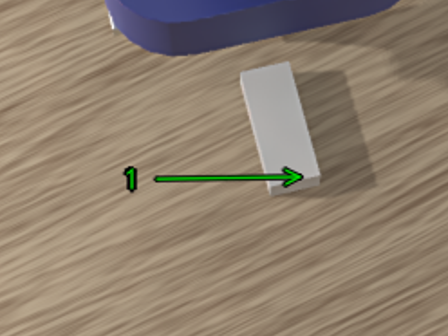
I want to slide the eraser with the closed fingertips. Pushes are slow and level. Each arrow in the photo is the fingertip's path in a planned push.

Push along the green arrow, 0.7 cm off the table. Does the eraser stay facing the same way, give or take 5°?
No
